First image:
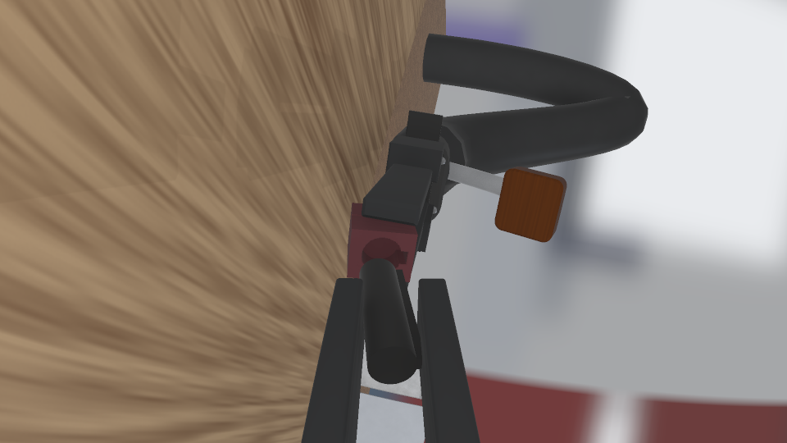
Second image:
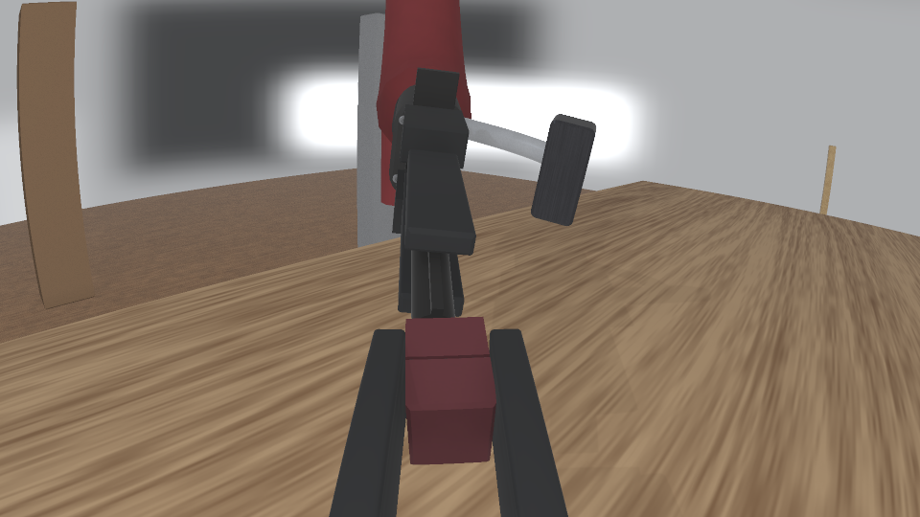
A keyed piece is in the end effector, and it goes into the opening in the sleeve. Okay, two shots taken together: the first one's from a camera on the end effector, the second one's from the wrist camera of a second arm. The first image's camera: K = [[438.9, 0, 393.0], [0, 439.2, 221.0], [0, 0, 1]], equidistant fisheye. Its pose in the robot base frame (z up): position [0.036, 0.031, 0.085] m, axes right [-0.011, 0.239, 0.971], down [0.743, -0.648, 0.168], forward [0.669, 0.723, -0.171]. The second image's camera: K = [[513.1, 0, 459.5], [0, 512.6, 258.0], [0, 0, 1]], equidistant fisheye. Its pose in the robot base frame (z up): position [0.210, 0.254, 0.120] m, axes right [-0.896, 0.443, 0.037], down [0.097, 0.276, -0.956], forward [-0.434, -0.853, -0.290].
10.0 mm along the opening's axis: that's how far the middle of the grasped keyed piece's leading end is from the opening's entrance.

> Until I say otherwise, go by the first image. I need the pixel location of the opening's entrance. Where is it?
(381, 256)

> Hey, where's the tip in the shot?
(377, 274)

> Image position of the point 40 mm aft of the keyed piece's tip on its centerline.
(388, 343)

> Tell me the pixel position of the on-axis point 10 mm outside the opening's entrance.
(383, 269)

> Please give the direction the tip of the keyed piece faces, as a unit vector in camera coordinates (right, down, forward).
[-0.11, -0.38, 0.92]

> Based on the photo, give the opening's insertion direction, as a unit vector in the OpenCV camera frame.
[-0.09, -0.37, 0.92]

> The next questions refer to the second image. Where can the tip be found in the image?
(434, 331)

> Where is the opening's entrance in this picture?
(444, 351)

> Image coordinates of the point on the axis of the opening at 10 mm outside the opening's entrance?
(442, 326)

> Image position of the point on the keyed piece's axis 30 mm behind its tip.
(430, 269)

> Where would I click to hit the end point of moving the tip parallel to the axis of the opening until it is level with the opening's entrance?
(435, 355)

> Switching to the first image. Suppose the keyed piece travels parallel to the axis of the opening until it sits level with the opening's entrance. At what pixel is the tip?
(376, 261)

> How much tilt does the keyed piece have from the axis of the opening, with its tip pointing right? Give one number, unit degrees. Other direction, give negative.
-1

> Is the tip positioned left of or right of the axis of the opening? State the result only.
Left

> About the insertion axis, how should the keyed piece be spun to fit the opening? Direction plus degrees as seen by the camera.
CW 7°

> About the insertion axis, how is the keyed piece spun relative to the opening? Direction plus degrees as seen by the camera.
CCW 7°

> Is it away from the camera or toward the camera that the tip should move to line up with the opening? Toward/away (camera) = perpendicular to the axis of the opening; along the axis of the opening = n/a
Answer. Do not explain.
Toward

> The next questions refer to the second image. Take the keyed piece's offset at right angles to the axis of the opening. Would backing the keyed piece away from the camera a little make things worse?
Yes

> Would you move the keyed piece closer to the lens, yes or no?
Yes

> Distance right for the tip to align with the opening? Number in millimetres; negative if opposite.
2.5
